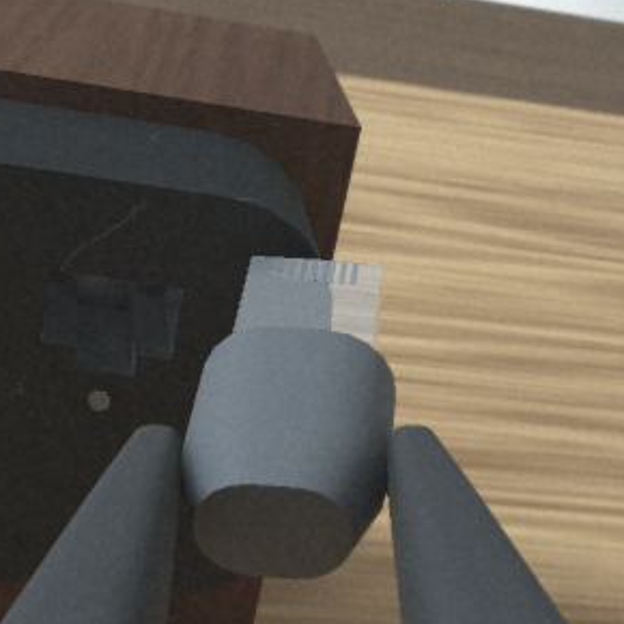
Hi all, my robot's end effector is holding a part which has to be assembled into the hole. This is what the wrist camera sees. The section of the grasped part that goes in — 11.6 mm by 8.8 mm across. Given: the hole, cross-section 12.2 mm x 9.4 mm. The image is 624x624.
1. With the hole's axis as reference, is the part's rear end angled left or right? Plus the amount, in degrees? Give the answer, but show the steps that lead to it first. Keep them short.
Tip at [316, 290]
30 mm back along its center line: [279, 497]
If it were straight, that would be at [366, 446]
The difference has a component of 93.4 px left
At about 13.35 px/mm, that's 93.4 / 13.35 = 7.0 mm
Its rear end leans asin(7.0 / 30) = 13° that way, so its tip points right
So: left, 13 deg

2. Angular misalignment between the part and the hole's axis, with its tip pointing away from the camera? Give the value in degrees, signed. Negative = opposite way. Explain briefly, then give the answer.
If it were straight, the part would be seen about 24° from end-on
It's seen about 32° from end-on
Its rear end leans 32 - 24 = 8° away from the camera, so its tip points towards the camera
So: -8

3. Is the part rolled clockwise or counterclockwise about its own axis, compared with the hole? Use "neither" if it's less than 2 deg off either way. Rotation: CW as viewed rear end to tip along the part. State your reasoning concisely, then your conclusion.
Across its tip, its midline runs from [252, 286] to [381, 293]
Matched to the hole, that would run from [253, 275] to [379, 304]
So it's rolled about 11° counterclockwise
So: counterclockwise
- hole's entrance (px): [111, 315]
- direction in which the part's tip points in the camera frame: [0.11, -0.63, 0.77]
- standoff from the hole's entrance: 2.7 mm
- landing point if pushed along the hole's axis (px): [312, 278]
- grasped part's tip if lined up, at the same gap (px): [112, 327]
